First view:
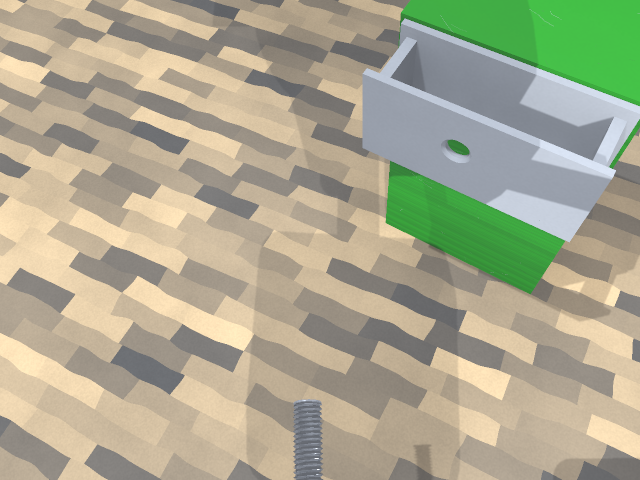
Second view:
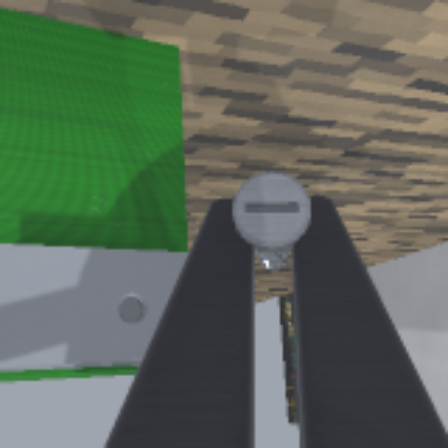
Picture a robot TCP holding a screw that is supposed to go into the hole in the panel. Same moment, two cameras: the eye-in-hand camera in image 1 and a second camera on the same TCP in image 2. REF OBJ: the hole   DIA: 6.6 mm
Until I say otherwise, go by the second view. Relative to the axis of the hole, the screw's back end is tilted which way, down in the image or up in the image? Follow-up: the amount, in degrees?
11° up
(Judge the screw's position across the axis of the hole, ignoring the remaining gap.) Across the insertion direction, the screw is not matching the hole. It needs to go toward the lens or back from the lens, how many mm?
Back from the lens, 1.1 mm.
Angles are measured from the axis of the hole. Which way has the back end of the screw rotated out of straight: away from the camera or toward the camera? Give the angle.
Toward the camera, 31°
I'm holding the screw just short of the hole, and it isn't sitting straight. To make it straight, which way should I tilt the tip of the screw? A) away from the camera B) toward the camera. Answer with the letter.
B
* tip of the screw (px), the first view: (307, 402)
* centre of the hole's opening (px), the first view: (455, 151)
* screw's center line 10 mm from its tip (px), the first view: (308, 453)
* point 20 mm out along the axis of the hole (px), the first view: (418, 210)
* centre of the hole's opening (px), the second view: (132, 308)
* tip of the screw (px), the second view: (272, 254)
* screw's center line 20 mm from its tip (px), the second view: (272, 229)
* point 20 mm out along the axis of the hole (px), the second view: (164, 297)
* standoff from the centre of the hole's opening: 71.6 mm
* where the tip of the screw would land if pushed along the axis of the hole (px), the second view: (128, 307)
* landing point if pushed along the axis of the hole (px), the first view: (460, 154)
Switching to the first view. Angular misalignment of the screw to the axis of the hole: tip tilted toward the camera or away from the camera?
away
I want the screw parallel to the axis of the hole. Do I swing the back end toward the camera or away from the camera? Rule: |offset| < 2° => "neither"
away
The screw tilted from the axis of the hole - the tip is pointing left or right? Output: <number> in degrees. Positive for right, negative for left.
-33
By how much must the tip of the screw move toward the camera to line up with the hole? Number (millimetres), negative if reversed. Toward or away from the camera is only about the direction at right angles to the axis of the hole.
+0.1
